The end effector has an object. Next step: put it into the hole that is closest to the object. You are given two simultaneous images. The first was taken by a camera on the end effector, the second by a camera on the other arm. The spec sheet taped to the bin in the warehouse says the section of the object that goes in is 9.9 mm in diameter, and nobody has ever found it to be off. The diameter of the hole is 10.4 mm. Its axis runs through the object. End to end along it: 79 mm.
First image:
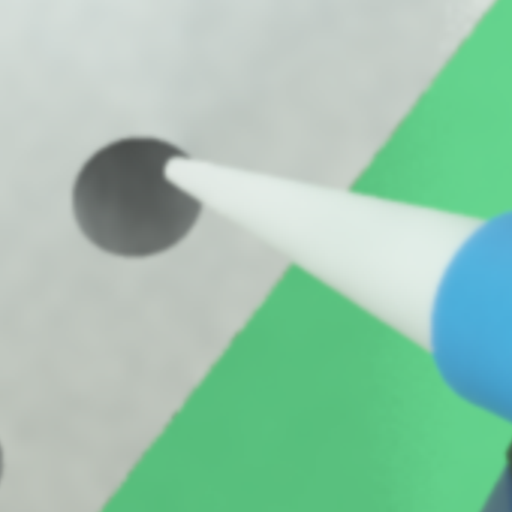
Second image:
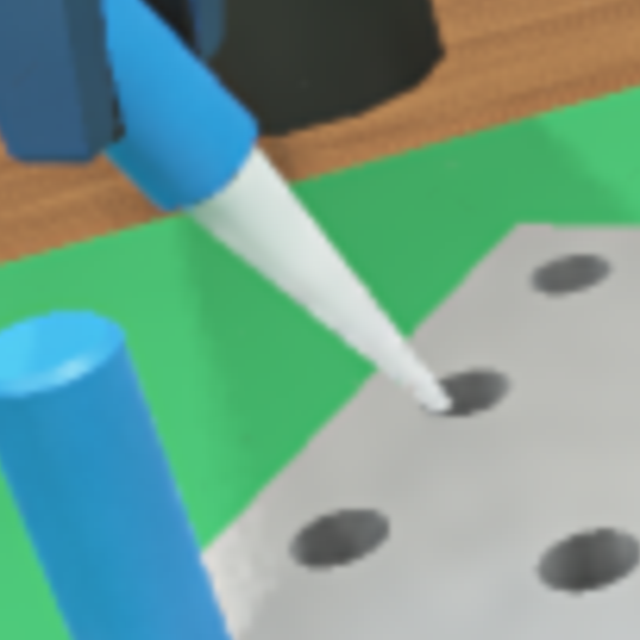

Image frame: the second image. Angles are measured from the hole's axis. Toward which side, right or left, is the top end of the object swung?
left

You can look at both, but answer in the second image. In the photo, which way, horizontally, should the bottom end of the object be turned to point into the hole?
Left

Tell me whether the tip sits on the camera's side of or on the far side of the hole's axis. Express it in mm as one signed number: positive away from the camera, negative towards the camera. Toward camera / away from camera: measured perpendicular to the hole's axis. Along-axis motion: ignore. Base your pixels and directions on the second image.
-2.5

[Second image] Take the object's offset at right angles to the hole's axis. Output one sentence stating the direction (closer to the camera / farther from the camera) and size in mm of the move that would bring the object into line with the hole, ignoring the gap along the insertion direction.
Move it 2.5 mm farther from the camera.

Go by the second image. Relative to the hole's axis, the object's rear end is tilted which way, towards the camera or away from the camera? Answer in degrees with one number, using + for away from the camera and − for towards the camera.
-9

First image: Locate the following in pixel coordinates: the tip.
[176, 170]

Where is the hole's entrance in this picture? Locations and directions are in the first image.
[137, 197]

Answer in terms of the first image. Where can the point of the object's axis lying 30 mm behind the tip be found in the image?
[410, 266]

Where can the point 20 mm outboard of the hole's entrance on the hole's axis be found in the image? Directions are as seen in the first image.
[170, 315]

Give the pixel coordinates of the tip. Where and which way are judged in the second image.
[441, 405]

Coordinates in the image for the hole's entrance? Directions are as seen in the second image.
[466, 393]

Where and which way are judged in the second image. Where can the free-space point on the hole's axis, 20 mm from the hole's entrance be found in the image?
[424, 236]

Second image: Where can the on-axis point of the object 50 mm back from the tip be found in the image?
[139, 95]

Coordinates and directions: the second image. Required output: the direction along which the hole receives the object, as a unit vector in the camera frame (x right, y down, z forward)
[0.15, 0.85, 0.50]

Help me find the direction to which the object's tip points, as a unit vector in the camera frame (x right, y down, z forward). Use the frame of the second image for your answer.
[0.47, 0.61, 0.64]

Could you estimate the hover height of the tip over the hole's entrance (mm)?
0.6 mm

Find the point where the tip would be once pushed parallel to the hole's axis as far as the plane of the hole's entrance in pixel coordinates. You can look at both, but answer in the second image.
[442, 410]

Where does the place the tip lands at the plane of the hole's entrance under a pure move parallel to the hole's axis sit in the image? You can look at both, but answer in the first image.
[175, 167]

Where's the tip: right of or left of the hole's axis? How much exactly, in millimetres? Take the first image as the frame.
Right, 3.5 mm

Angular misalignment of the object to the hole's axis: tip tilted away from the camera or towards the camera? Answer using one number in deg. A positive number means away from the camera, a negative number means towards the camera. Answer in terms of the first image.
2

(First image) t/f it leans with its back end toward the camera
true
